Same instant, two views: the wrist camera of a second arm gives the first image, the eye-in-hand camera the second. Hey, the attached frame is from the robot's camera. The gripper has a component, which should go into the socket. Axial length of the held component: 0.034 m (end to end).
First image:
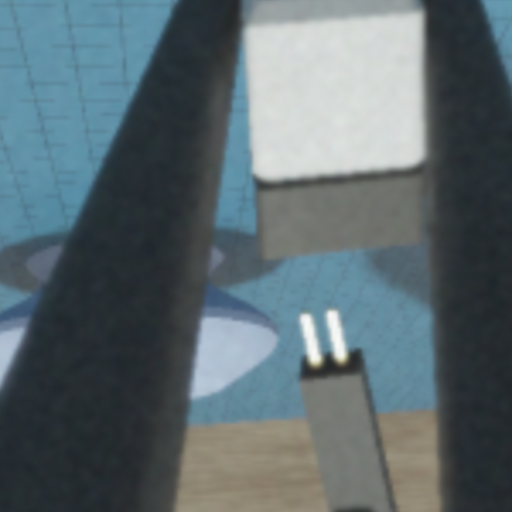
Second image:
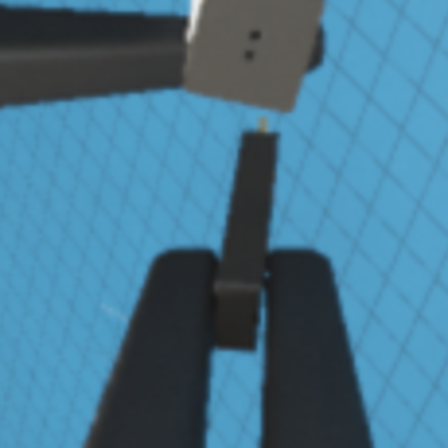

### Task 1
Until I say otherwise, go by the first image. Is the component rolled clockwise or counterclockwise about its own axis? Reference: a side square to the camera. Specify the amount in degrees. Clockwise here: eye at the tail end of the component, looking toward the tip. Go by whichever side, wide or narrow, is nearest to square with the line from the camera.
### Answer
Hard to tell from this view: probably between 8 degrees clockwise and 28 degrees counterclockwise. A closer look or another angle would help.
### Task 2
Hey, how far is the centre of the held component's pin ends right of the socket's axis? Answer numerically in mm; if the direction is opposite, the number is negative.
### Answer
-2
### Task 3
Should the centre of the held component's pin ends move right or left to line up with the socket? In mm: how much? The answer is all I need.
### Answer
Right, 2 mm
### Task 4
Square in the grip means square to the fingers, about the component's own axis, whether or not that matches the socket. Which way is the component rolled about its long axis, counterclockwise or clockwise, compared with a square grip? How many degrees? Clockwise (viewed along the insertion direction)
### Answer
Can't tell exactly from this view: probably between 12 degrees clockwise and 17 degrees counterclockwise. A closer look or another angle would help.
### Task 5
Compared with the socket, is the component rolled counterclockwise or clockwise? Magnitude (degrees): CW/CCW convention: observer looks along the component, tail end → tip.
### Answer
Can't tell exactly from this view: somewhere between 10 degrees clockwise and 19 degrees counterclockwise. A closer look or another angle would help.
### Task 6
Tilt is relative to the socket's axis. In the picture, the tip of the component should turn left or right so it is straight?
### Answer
right
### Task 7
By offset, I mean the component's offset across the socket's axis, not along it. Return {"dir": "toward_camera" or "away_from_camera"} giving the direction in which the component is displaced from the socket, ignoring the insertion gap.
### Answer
{"dir": "away_from_camera"}
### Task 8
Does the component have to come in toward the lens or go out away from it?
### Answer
in
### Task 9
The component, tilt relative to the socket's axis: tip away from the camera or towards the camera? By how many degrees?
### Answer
Away, 4 degrees
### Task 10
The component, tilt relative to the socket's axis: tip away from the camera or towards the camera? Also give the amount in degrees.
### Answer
Away, 4 degrees
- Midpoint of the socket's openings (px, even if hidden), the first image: (336,208)
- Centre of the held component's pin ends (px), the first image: (318,310)
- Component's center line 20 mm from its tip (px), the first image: (356,479)
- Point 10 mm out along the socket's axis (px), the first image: (339,297)
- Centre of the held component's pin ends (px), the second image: (262,132)
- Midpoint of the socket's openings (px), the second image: (253,46)
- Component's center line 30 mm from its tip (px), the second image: (239,294)
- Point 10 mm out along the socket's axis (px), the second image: (251,98)
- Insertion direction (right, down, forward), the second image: [-0.02, -0.57, 0.82]
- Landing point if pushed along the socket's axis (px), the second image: (264,64)
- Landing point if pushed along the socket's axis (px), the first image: (313,199)
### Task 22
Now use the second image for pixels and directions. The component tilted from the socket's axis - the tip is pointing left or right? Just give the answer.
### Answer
Right
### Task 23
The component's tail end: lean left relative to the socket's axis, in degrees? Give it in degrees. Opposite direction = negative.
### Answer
+3
